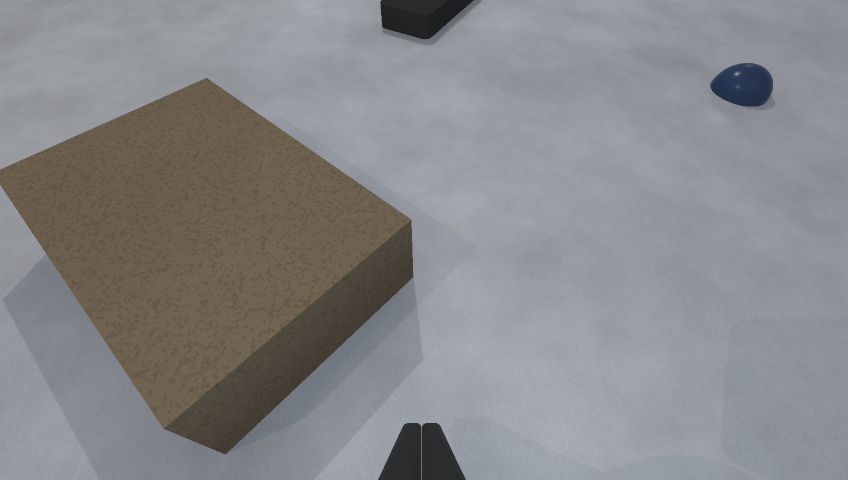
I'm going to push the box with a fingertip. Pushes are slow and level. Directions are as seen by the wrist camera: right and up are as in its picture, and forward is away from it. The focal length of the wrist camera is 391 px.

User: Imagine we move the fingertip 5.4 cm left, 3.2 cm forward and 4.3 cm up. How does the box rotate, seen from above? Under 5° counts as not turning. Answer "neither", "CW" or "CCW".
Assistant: neither
